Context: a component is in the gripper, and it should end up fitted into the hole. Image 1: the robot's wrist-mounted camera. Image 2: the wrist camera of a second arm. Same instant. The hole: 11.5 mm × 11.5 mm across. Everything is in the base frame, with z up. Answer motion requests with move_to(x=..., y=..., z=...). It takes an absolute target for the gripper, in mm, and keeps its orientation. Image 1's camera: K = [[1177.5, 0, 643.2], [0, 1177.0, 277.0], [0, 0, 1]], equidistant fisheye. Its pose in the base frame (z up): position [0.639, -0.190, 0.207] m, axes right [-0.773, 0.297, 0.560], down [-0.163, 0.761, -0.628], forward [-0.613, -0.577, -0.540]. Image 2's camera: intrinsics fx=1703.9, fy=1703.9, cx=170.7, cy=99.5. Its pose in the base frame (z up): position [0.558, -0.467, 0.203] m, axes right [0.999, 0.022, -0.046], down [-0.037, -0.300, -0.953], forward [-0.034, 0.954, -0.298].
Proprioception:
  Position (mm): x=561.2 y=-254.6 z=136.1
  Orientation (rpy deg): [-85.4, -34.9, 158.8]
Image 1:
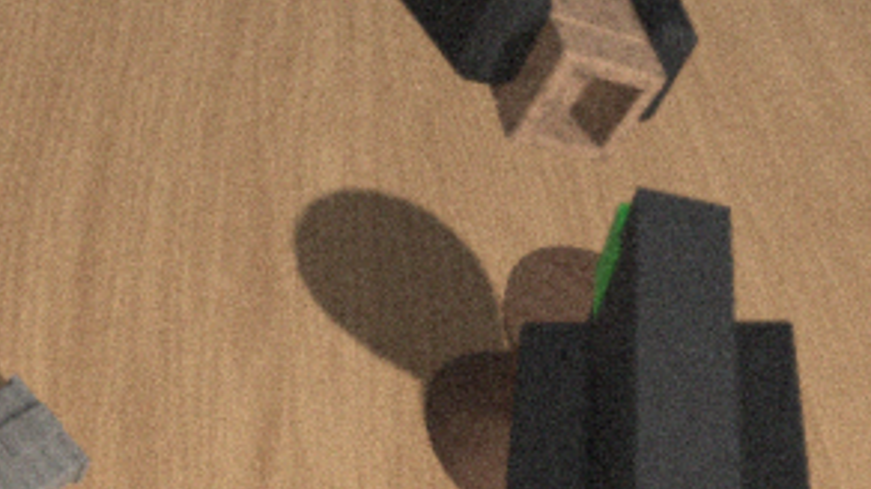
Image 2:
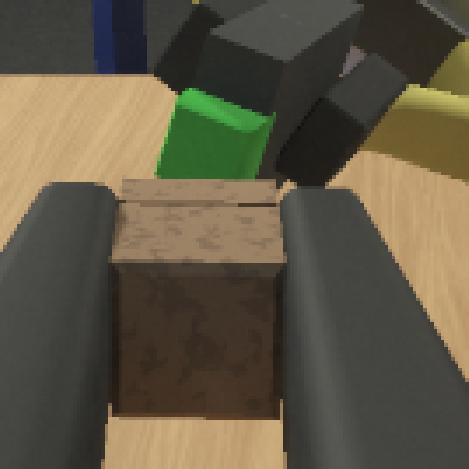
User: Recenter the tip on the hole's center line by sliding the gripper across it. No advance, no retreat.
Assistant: move_to(x=560.9, y=-254.6, z=133.9)
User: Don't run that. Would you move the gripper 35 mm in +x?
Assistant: move_to(x=596.2, y=-254.6, z=136.1)
